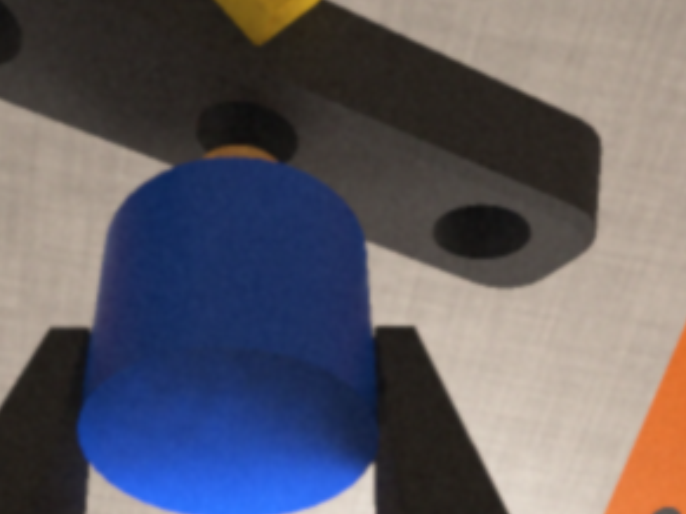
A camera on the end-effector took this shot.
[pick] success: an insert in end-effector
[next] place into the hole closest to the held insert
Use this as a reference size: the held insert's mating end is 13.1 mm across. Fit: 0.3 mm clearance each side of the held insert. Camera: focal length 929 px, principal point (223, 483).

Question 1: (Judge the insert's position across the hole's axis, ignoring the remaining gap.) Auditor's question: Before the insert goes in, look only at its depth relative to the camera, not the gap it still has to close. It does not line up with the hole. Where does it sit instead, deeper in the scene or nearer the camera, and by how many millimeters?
Nearer the camera, 2.6 mm

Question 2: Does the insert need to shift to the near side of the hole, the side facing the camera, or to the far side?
far

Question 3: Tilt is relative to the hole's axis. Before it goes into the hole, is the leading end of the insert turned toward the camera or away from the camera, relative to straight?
away

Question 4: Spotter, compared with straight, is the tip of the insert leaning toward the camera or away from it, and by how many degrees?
Away from the camera, 16°

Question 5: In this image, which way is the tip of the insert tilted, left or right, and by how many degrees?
Left, 6 degrees
